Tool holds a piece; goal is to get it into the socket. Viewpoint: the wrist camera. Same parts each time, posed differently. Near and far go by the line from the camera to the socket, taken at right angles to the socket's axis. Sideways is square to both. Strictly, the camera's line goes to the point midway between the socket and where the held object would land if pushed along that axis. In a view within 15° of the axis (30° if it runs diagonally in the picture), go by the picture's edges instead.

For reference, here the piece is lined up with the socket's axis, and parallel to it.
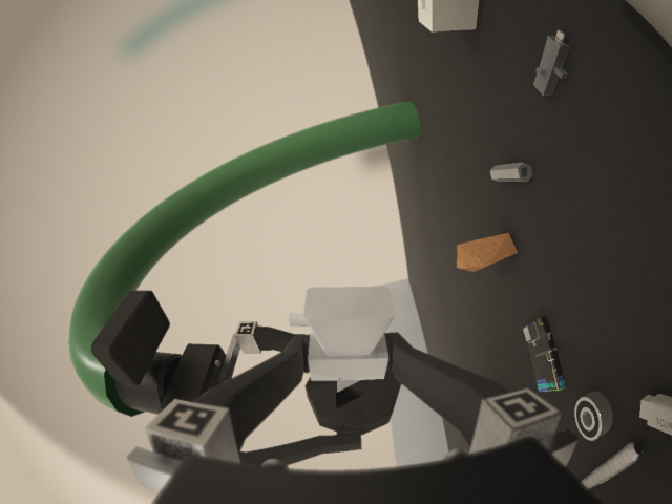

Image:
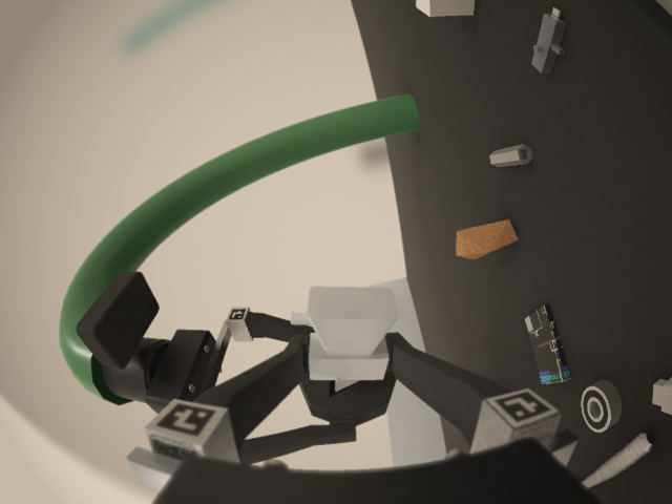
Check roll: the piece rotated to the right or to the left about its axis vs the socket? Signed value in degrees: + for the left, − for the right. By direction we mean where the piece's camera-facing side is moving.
0
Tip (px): (345, 378)

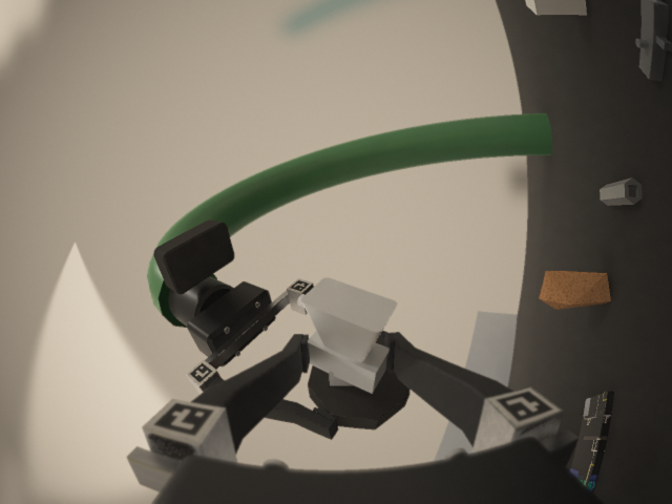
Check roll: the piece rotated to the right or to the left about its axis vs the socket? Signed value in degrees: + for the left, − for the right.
0
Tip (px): (346, 378)

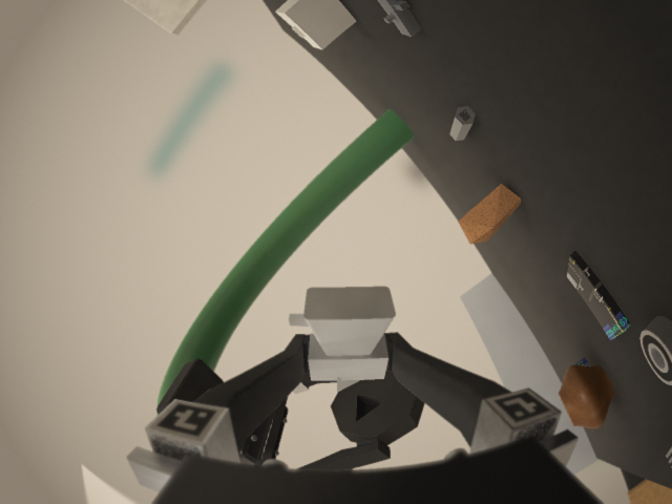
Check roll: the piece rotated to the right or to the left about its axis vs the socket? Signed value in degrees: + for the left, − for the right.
-4
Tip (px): (346, 378)

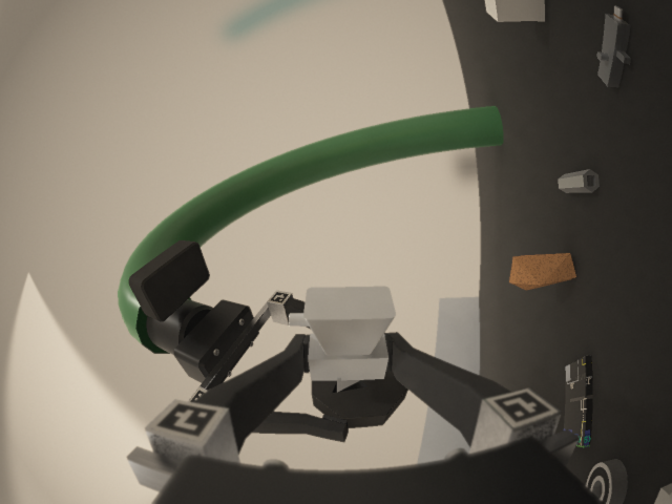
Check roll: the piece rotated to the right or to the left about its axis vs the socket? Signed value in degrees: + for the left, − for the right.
-20
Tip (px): (346, 378)

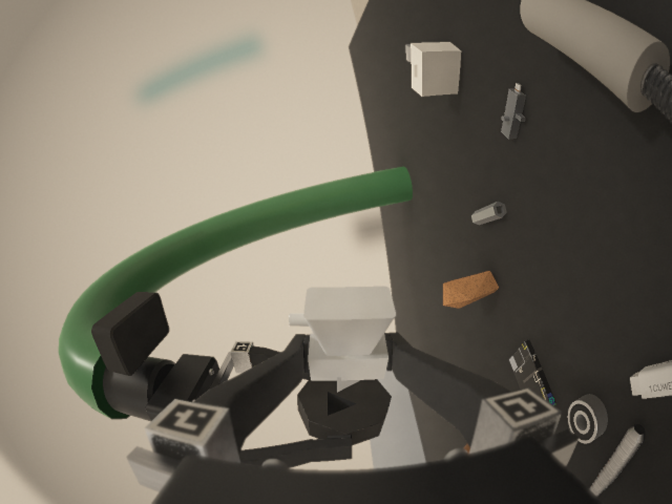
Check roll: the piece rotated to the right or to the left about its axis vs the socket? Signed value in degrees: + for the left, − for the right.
0
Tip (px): (346, 378)

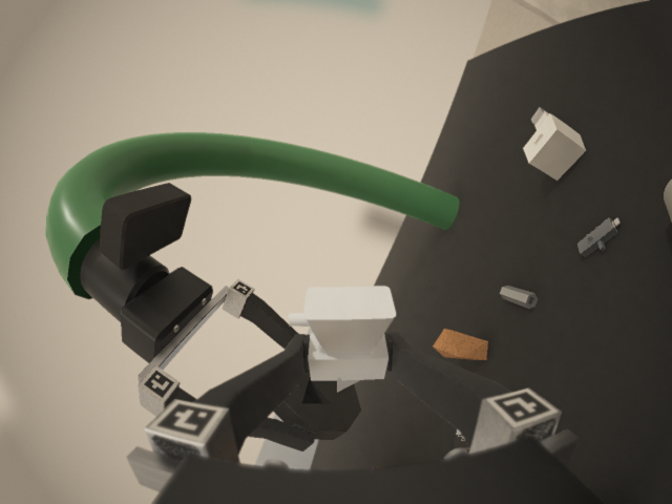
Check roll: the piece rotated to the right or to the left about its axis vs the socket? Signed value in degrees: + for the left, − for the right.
-11
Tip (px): (346, 378)

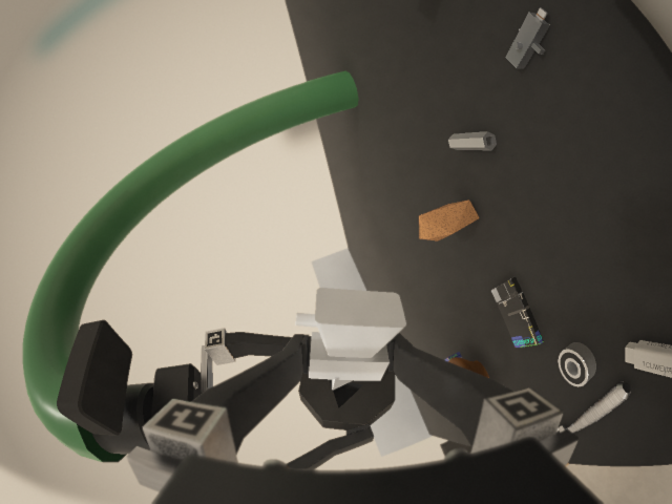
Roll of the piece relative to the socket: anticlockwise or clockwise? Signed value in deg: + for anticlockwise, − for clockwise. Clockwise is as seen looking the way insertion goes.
-16
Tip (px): (341, 376)
